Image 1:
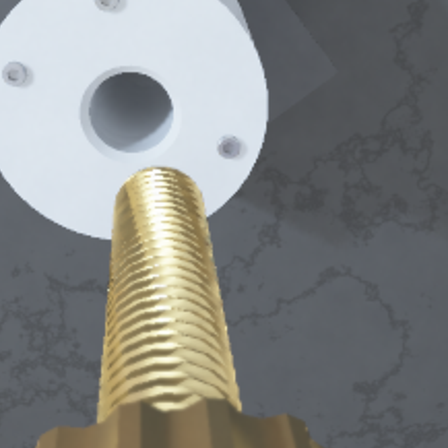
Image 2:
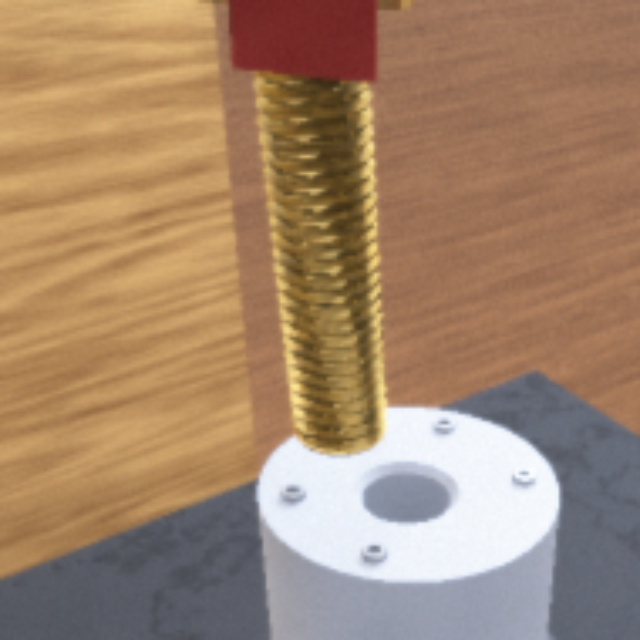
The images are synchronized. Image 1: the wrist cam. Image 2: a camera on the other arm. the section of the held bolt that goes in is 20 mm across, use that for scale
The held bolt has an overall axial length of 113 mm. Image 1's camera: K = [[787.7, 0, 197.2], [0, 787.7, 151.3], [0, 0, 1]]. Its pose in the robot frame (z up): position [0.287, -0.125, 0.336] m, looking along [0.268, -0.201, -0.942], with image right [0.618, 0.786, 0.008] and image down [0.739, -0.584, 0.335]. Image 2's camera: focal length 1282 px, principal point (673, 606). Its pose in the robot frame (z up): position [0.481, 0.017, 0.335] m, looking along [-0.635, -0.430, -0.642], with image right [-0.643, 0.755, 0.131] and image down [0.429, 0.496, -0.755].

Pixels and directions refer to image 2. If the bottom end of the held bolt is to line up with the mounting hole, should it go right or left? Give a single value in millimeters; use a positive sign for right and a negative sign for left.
13.9
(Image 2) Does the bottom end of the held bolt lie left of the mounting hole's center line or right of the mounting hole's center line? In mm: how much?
13.9 mm left
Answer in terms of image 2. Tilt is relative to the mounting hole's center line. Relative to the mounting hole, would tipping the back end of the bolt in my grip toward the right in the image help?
Yes
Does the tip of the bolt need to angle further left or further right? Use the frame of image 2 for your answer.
Further left
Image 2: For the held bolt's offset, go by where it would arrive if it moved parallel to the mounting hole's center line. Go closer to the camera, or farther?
Farther.
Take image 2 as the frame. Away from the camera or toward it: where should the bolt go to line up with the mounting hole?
Away from it
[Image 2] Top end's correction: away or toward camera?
away
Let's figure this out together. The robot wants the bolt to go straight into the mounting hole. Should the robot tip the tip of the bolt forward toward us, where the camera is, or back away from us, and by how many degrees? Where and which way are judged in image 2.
Forward toward us, 3.4 degrees.
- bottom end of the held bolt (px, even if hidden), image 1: (159, 205)
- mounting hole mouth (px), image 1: (130, 115)
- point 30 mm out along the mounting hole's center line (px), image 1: (120, 158)
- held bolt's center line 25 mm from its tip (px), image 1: (162, 262)
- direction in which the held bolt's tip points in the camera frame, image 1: [-0.07, -0.36, 0.93]
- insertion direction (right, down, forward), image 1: [-0.01, -0.34, 0.94]
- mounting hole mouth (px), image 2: (406, 491)
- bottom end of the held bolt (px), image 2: (340, 430)
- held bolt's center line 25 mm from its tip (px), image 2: (332, 329)
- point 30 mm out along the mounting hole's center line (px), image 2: (406, 378)
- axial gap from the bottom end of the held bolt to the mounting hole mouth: 21.5 mm
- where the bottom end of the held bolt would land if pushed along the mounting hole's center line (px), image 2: (344, 511)
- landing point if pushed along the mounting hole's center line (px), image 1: (162, 170)
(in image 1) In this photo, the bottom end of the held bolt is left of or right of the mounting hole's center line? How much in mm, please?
9.7 mm right
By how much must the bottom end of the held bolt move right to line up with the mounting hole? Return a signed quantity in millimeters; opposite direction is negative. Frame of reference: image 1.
-9.7
